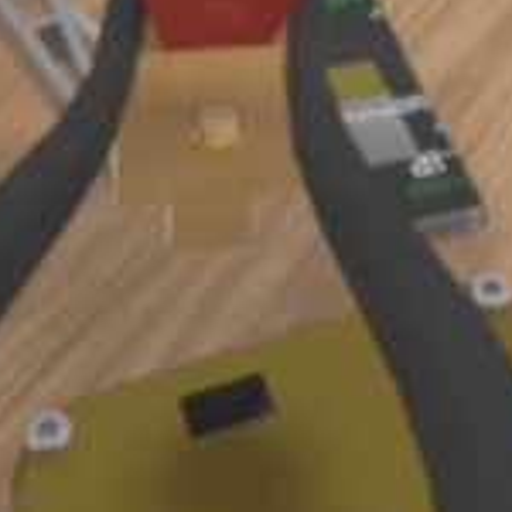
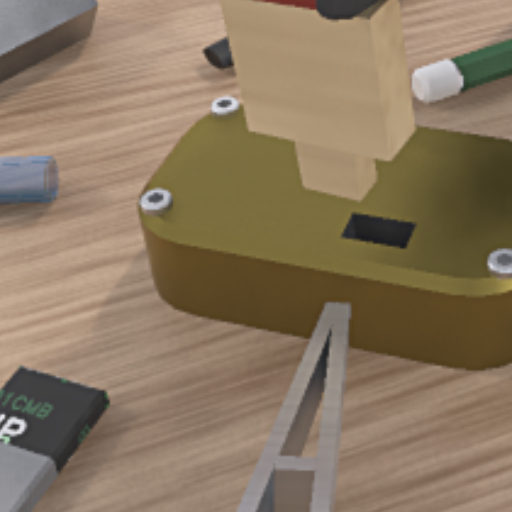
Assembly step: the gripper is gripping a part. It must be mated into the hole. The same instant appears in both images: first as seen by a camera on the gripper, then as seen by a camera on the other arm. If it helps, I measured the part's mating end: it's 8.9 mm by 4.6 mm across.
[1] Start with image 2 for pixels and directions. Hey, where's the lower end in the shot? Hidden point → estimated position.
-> (340, 184)

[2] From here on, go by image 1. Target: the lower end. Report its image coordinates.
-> (207, 235)

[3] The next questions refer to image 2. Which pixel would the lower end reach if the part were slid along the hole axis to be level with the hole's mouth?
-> (348, 274)

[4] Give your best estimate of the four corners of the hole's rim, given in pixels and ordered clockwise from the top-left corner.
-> (352, 212), (417, 223), (405, 249), (340, 237)

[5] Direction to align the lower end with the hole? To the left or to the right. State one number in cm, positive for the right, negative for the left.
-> 0.49

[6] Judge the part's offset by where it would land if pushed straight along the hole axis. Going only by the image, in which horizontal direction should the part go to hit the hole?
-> Rightward

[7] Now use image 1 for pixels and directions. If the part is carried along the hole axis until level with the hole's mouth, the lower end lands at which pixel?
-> (213, 332)

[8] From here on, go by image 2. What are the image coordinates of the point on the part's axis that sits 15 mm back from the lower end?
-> (324, 92)

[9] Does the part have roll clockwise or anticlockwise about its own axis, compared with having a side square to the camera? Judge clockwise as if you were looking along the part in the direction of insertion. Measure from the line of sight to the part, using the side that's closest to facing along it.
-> Clockwise

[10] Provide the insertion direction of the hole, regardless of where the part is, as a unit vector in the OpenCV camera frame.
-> [0.04, 0.82, 0.57]

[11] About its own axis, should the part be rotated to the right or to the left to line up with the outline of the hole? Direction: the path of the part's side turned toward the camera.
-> Right

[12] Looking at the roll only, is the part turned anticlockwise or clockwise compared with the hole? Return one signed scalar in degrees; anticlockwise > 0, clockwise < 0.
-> -9.9

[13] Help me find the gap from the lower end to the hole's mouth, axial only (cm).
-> 1.64

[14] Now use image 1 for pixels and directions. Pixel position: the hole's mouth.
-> (227, 404)

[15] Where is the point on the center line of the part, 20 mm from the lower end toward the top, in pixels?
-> (212, 99)

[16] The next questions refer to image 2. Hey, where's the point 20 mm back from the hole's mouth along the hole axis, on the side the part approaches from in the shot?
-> (371, 121)

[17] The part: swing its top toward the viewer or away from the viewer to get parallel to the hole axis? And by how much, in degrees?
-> 1.4° toward

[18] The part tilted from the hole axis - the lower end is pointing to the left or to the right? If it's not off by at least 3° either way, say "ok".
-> Right

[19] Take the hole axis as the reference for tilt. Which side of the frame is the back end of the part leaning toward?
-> Left

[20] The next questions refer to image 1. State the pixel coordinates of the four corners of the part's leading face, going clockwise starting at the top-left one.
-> (168, 224), (241, 218), (246, 246), (172, 253)

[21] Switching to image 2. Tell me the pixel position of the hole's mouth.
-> (378, 230)

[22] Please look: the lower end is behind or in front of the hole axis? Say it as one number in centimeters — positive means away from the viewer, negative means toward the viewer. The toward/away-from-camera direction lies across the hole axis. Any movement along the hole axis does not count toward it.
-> -0.90

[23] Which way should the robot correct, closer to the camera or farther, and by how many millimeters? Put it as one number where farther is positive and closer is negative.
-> +9.0 mm

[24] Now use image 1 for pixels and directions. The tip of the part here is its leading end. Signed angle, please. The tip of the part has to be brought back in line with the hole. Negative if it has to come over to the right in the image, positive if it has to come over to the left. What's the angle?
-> -4.1°

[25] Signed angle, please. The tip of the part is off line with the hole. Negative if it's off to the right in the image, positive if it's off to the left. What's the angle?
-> 4.1°

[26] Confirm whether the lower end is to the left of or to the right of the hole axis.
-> Left

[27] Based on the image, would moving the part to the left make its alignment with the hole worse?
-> Yes
